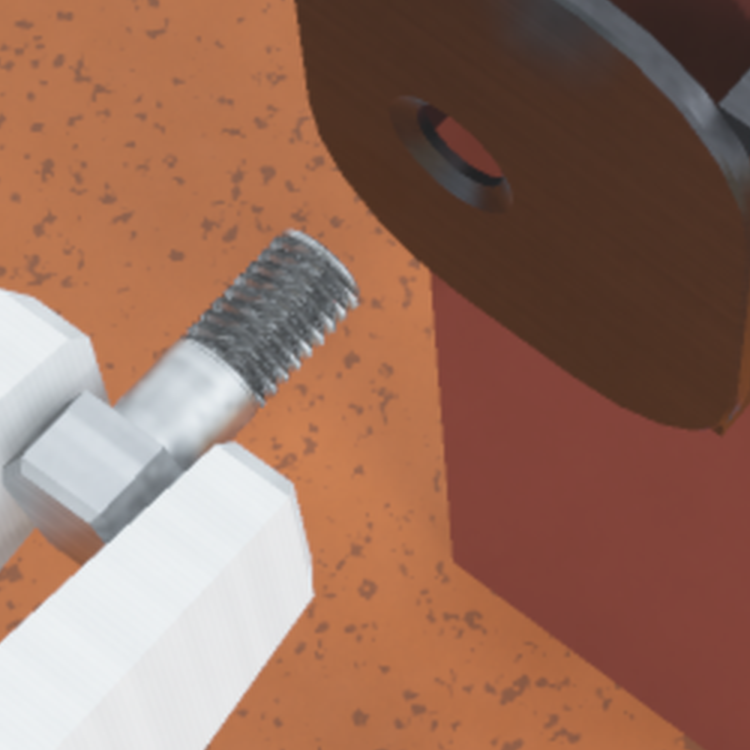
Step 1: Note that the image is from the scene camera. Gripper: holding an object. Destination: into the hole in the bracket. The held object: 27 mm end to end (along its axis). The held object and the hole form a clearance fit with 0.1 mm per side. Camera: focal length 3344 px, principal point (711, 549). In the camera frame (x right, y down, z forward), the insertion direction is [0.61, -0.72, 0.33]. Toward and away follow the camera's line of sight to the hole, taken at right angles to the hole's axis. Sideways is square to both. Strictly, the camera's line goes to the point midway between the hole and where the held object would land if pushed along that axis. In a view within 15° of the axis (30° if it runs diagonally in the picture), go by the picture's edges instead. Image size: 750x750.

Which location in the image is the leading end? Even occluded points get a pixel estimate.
(321, 266)
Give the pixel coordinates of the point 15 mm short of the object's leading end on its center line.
(185, 409)
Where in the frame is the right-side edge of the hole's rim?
(491, 193)
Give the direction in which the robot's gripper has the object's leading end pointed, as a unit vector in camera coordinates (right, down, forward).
[0.61, -0.71, 0.35]
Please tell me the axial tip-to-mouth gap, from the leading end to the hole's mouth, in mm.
12.9
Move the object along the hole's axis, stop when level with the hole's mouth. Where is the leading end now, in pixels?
(434, 144)
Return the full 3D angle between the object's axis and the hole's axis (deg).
1
